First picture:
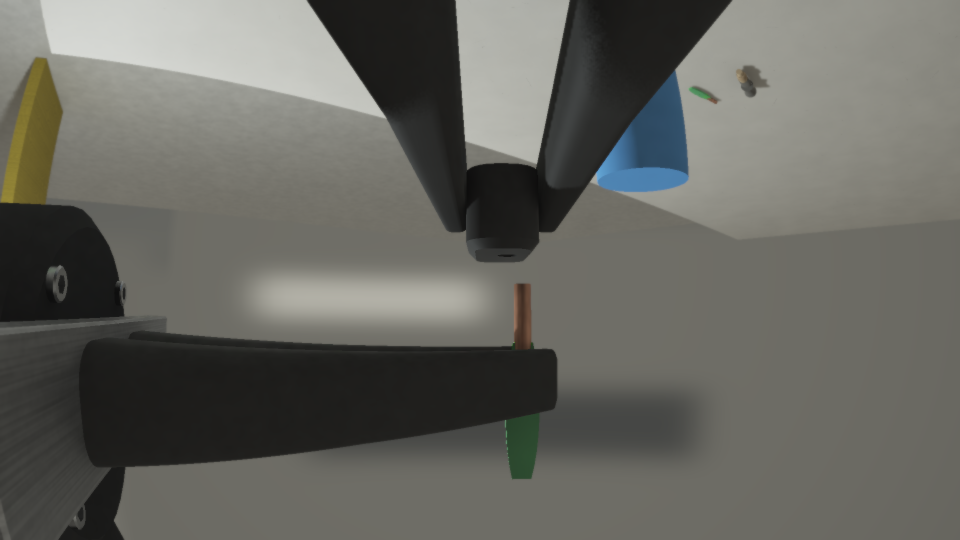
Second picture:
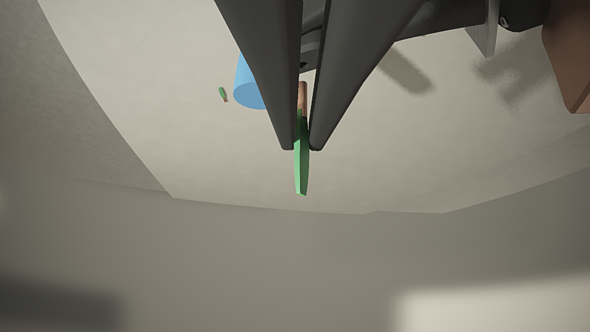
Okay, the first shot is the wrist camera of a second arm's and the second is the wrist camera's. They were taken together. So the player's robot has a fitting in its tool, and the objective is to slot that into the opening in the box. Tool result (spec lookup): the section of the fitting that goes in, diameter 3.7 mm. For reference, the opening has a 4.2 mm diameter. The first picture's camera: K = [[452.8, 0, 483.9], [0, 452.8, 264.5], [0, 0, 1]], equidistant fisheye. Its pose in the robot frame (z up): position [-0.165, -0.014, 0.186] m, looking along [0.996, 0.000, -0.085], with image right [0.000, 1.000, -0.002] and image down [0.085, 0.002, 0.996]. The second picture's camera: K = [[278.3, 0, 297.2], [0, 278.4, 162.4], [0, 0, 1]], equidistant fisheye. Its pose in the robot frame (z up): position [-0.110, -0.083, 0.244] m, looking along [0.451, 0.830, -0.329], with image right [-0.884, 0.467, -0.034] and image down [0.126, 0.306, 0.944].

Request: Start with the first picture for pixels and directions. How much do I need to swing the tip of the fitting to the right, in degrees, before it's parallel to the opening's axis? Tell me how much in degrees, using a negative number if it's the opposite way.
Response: 0
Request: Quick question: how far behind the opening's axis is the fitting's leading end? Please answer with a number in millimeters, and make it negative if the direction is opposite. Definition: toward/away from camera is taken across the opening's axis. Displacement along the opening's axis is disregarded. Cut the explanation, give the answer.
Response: 2.3
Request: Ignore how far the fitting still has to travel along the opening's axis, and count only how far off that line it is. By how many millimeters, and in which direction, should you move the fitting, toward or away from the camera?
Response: 2.3 mm toward the camera
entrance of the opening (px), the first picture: (507, 255)
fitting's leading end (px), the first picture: (522, 284)
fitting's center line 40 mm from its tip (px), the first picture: (521, 466)
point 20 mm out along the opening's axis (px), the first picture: (507, 351)
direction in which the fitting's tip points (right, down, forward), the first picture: [0.00, -0.99, 0.11]
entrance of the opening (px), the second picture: (303, 65)
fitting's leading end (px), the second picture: (302, 83)
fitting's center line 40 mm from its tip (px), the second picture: (301, 186)
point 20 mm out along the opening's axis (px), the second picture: (303, 110)
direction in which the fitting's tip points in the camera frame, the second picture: [0.01, -0.94, 0.34]
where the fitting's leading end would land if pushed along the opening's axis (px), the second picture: (302, 71)
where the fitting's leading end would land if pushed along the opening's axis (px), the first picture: (522, 256)
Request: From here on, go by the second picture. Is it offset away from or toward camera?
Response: Away
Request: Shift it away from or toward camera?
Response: Toward
